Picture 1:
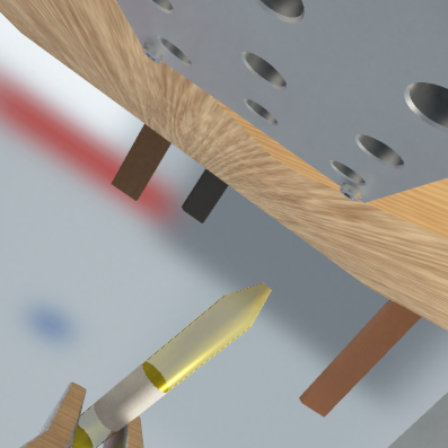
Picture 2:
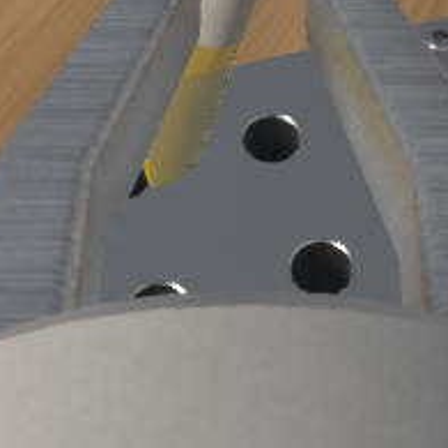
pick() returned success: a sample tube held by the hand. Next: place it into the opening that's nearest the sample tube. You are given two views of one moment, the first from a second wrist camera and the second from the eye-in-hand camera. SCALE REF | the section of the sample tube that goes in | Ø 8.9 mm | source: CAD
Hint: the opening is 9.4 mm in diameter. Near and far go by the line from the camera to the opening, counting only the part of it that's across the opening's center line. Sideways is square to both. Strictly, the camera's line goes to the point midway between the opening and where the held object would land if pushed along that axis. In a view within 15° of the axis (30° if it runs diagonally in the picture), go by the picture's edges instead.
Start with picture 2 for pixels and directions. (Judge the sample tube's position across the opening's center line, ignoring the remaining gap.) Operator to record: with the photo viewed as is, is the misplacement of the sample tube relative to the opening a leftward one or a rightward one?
Rightward

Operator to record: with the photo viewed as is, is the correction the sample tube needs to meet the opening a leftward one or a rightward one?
Leftward

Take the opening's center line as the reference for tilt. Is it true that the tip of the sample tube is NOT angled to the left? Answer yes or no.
no

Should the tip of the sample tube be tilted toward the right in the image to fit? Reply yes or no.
yes

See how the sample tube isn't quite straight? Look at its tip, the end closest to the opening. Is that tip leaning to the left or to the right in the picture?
Left
